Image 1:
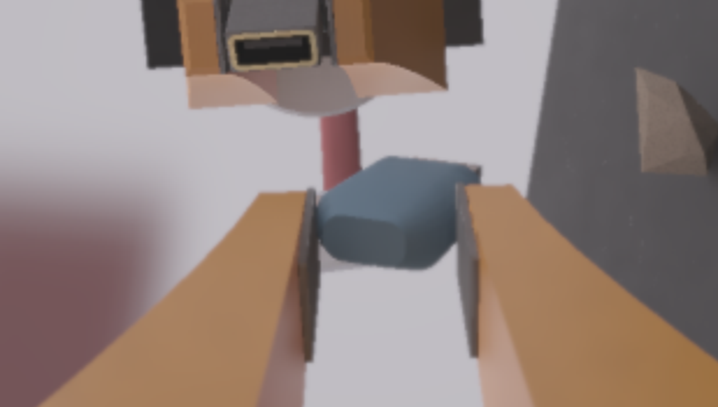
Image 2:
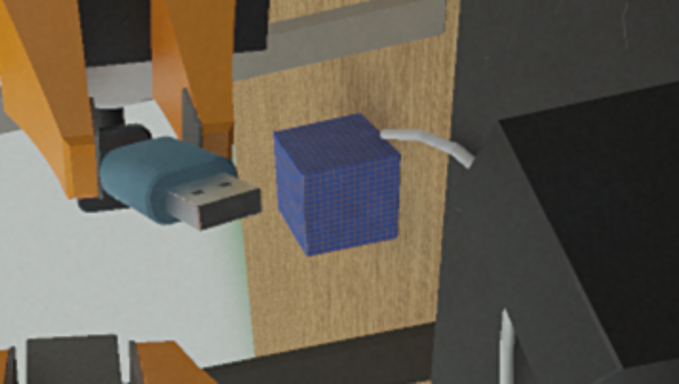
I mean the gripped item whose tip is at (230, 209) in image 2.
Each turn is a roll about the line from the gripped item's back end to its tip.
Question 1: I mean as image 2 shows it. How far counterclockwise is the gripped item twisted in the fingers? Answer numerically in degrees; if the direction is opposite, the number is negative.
4
